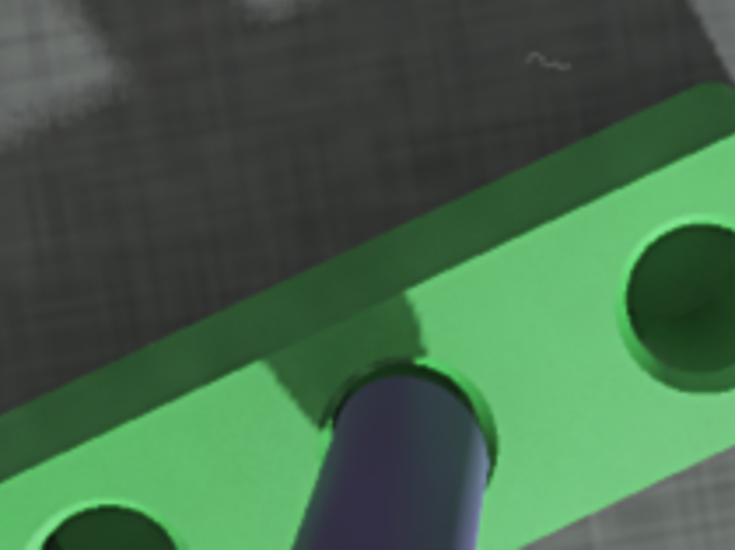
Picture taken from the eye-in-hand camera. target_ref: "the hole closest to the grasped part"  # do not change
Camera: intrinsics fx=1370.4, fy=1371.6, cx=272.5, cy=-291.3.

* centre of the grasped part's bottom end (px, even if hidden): (411, 446)
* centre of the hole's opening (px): (407, 446)
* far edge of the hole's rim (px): (424, 520)
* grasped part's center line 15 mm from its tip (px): (394, 514)
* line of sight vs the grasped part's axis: 29 degrees
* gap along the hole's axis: 3.4 mm
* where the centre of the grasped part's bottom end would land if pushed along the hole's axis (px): (408, 431)
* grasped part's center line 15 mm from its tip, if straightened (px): (427, 516)
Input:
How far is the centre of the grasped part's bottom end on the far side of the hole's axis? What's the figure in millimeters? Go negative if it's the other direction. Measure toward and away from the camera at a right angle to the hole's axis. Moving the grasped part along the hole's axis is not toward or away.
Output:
-1.8
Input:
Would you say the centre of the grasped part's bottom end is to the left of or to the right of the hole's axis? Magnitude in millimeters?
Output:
0.5 mm right
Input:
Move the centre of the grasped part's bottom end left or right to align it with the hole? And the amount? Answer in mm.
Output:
0.5 mm left
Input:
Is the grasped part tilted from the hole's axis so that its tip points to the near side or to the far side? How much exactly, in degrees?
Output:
4 degrees to the far side
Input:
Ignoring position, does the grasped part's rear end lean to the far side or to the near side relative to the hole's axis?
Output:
near side
